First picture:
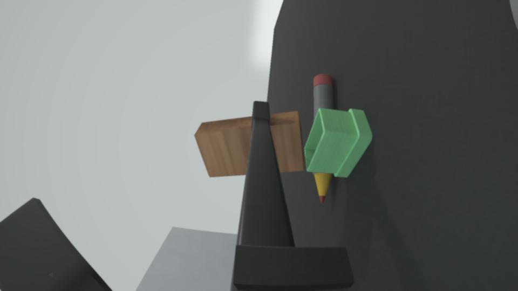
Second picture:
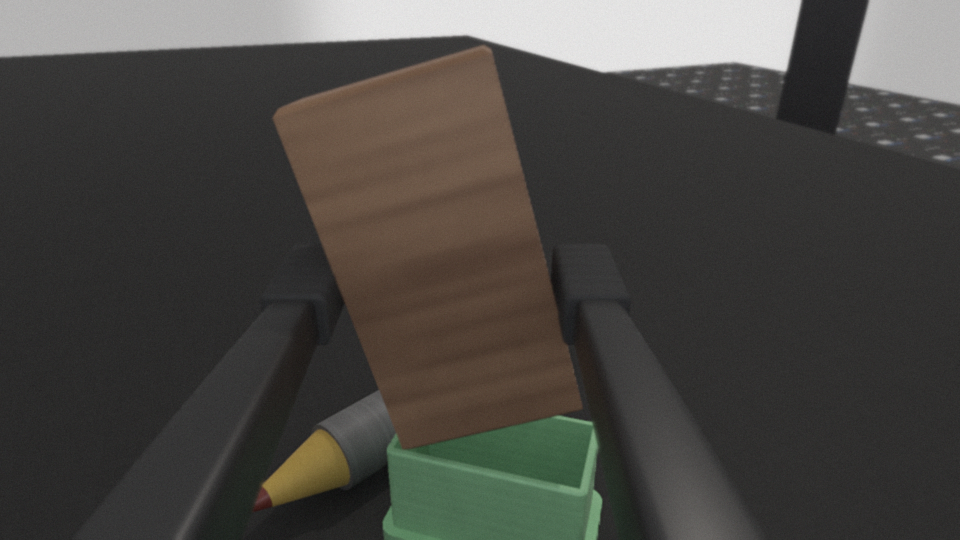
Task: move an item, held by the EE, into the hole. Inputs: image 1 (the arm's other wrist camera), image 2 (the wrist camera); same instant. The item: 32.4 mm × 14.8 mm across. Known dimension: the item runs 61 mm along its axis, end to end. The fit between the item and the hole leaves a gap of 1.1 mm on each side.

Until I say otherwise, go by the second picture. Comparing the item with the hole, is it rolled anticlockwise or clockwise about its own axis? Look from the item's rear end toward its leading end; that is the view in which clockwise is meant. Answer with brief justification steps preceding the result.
Across its leading end, its midline runs from (413, 427) to (573, 390)
Matched to the hole, that would run from (419, 413) to (572, 405)
So it's rolled about 17° anticlockwise
Answer: Anticlockwise
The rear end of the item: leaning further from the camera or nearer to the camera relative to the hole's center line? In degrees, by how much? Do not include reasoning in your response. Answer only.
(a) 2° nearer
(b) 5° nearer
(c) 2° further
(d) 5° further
d
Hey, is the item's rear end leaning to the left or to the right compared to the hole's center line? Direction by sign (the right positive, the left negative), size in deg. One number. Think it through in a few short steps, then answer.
Leading end at (492, 409)
50 mm back along its center line: (409, 148)
If it were straight, that would be at (495, 143)
The difference has a component of 88.8 px to the left
At about 6.52 px/mm, that's 88.8 / 6.52 = 13.6 mm
Its rear end leans asin(13.6 / 50) = 16° that way, so its leading end points to the right
Answer: -16
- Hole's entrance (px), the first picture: (312, 141)
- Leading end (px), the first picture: (302, 141)
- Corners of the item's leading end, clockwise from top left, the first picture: (299, 113), (301, 123), (304, 168), (303, 155)
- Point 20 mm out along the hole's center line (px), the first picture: (279, 138)
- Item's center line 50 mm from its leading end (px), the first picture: (221, 148)
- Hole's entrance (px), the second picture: (495, 436)
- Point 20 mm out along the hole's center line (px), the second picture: (497, 347)
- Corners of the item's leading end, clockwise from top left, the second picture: (417, 407), (569, 372), (578, 411), (409, 449)
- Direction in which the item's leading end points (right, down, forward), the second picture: [0.27, 0.90, 0.35]
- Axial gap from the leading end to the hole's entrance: 6.2 mm
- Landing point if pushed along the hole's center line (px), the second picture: (492, 435)
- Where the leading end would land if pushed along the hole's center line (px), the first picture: (312, 142)
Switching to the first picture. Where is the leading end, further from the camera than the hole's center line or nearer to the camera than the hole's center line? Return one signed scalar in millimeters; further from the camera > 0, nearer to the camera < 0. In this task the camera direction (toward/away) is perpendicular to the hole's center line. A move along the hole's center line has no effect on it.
0.5
